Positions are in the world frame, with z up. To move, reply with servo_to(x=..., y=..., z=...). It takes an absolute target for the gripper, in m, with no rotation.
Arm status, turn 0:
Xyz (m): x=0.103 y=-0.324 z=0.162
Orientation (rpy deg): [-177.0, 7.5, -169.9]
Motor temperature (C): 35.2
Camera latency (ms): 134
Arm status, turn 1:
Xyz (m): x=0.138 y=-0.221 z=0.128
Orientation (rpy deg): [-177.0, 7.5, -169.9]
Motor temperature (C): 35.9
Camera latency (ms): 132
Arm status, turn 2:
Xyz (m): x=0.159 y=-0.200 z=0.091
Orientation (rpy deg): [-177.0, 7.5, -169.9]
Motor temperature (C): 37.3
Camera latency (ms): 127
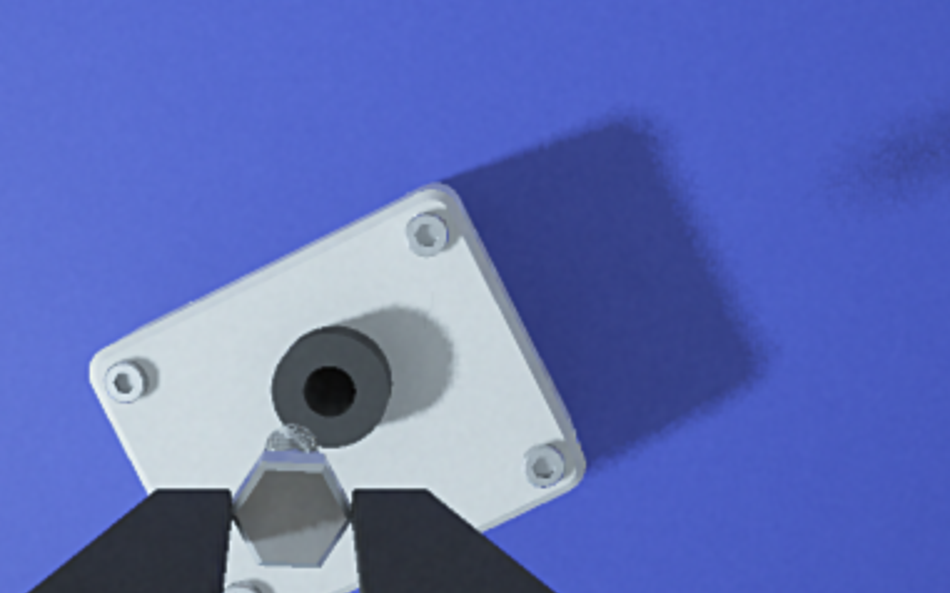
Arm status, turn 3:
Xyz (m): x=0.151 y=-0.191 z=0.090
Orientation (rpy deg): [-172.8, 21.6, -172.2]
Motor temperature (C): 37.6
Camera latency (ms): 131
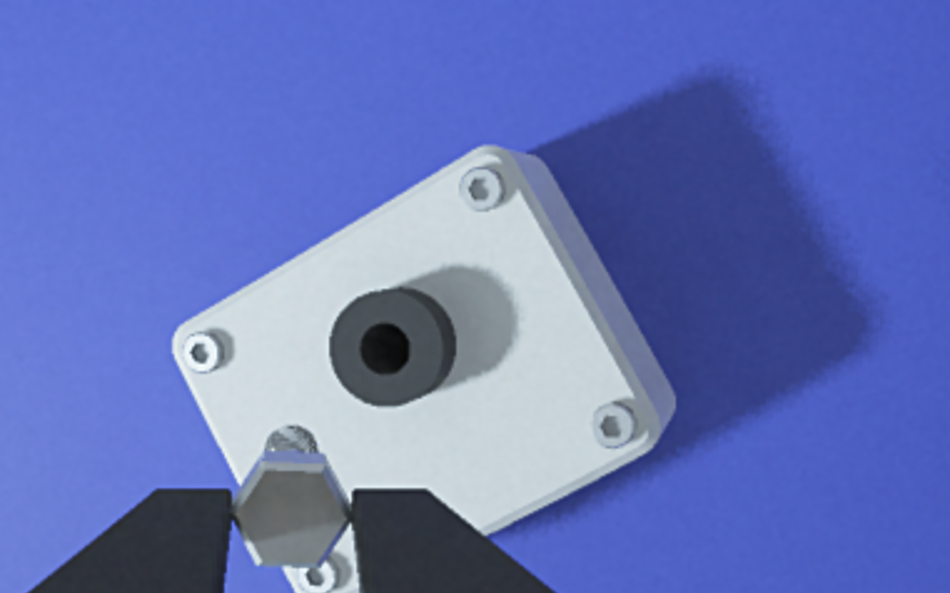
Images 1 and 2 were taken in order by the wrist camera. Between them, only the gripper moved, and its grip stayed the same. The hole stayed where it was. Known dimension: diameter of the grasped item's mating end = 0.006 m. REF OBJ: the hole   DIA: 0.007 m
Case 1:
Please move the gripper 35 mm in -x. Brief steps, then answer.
Now at x=0.151 y=-0.191 z=0.090
Move by x=-0.035 y=0.000 z=0.000
x: 0.151 - 0.035 = 0.116
y: -0.191 + 0.000 = -0.191
z: 0.090 + 0.000 = 0.090
So: servo_to(x=0.116, y=-0.191, z=0.090)
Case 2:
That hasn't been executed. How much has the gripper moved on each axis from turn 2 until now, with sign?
x=-0.008 y=0.009 z=-0.001
